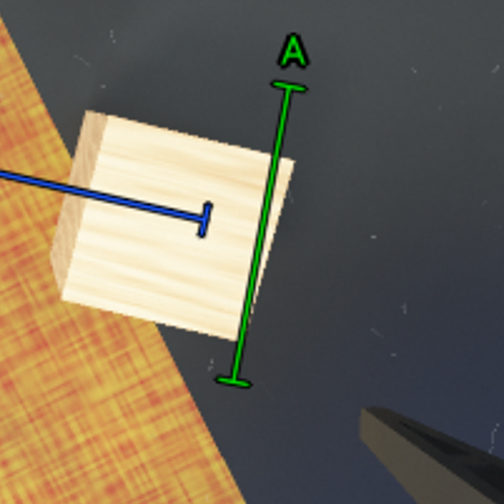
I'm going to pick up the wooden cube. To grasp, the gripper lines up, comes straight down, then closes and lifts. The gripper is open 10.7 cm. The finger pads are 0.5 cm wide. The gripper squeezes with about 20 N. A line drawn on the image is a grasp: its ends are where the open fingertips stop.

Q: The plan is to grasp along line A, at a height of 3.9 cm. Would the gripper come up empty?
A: Yes
